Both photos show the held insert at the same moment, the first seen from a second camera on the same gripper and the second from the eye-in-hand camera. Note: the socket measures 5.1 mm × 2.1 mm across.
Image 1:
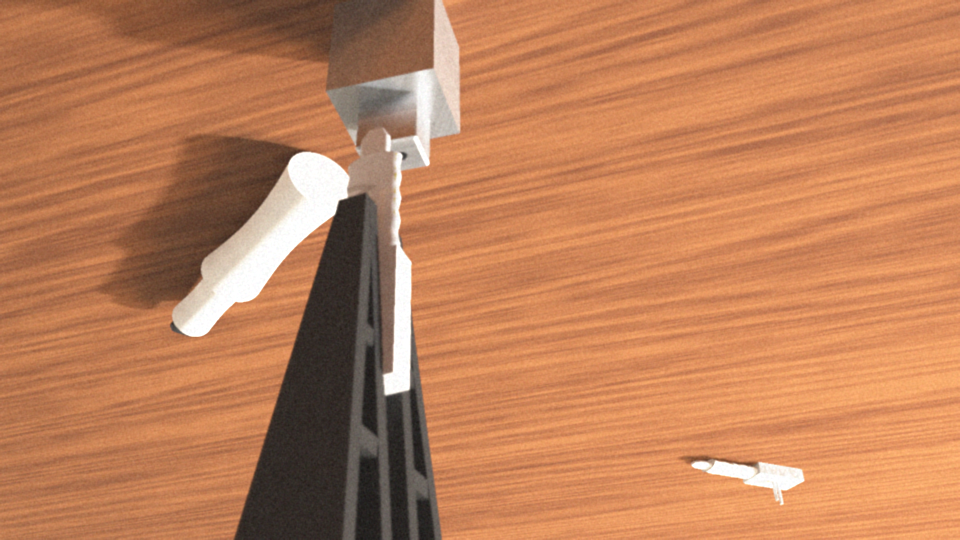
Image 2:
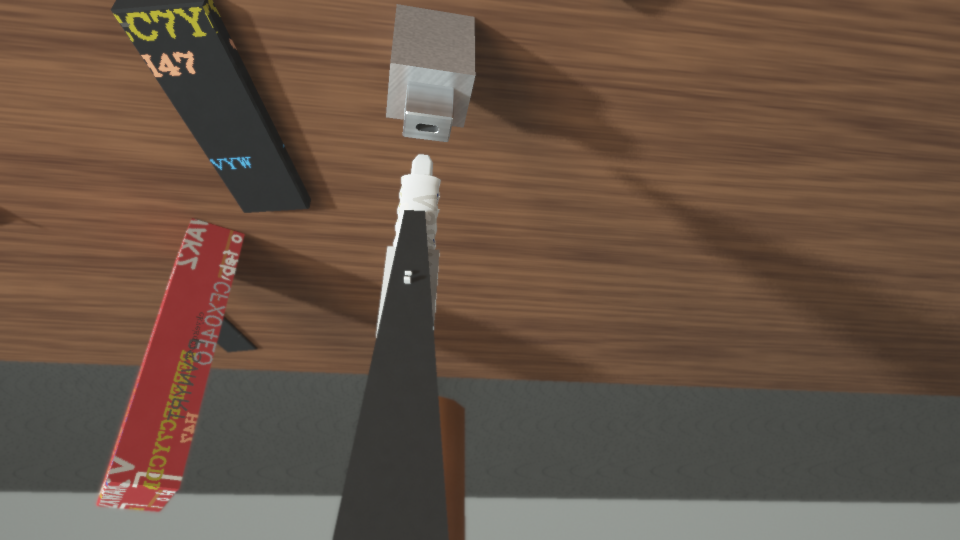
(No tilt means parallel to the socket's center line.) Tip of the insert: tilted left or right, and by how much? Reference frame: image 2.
Right by 2°
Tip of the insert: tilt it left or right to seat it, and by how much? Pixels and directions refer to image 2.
Left by 2°
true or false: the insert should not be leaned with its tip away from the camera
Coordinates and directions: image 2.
false
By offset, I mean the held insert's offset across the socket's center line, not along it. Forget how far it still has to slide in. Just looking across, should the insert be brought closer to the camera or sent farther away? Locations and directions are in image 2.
closer
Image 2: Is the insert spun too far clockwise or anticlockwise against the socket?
anticlockwise
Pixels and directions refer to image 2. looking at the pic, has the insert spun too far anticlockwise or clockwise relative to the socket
anticlockwise
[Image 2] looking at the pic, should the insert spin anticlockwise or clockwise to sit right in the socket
clockwise
